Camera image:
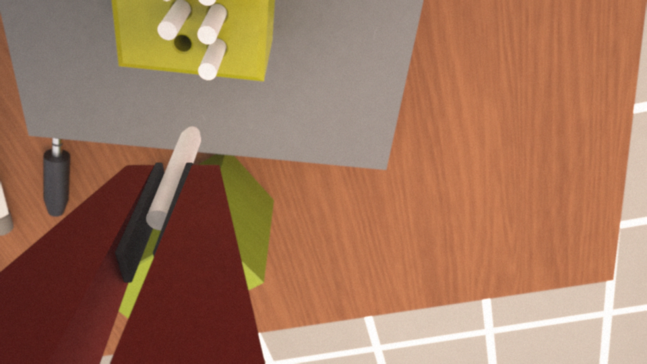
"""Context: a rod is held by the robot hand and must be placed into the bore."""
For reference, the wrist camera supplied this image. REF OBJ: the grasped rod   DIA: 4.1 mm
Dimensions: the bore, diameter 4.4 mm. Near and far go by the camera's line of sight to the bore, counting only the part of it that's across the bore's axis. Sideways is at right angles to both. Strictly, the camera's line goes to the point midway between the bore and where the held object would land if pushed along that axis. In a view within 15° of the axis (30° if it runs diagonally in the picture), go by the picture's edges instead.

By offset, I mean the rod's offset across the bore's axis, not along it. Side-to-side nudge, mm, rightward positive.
-10 mm
